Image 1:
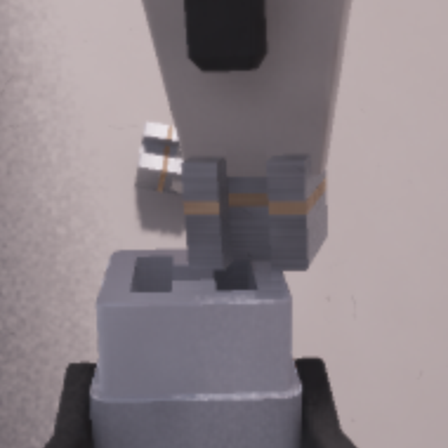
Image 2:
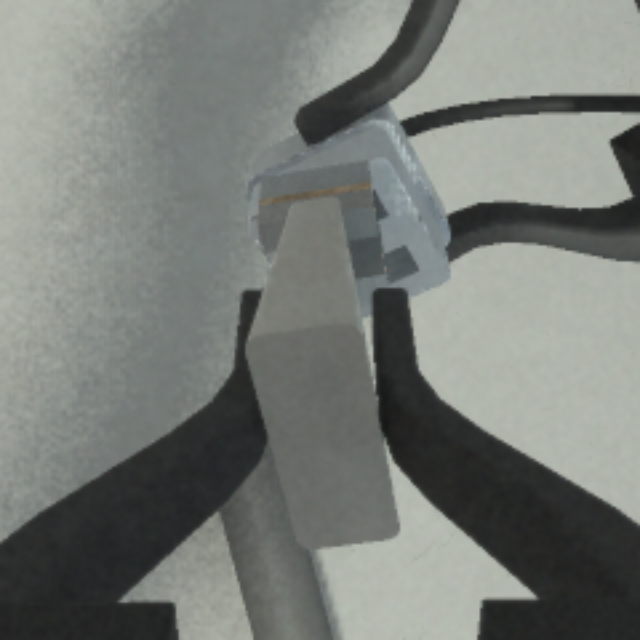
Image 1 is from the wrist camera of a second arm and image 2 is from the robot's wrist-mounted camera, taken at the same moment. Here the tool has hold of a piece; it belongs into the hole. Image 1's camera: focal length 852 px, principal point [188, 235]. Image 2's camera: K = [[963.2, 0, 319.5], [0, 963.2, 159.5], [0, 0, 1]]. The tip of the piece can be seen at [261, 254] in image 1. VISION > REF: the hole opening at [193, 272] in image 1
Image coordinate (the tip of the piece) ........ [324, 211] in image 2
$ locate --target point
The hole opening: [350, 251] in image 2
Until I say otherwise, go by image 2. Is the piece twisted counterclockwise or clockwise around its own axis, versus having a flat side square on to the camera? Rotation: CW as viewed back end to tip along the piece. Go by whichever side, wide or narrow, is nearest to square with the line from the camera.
counterclockwise

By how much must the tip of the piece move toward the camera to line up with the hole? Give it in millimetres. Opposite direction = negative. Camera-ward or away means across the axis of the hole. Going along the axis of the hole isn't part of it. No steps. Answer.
-9.2

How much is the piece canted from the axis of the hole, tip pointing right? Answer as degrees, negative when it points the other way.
-1

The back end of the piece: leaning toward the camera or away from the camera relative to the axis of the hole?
away

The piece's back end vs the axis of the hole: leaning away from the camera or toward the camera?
away

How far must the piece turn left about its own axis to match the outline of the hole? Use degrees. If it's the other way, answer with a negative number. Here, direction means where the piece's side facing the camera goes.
18

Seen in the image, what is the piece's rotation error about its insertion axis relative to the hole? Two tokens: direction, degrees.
clockwise 18

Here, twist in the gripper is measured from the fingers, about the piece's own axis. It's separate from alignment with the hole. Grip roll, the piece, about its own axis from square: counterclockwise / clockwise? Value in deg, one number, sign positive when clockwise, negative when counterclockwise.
-10

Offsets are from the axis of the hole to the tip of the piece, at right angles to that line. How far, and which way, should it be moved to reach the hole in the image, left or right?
4.3 mm right

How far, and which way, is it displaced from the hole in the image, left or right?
4.3 mm left
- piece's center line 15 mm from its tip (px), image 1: [256, 154]
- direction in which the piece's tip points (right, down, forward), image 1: [0.07, 0.97, 0.24]
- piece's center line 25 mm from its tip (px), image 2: [325, 301]
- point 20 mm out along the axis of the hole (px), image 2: [352, 318]
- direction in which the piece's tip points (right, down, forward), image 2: [0.00, -0.46, 0.89]
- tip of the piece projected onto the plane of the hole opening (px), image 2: [324, 204]
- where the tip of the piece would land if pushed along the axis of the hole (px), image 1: [261, 271]
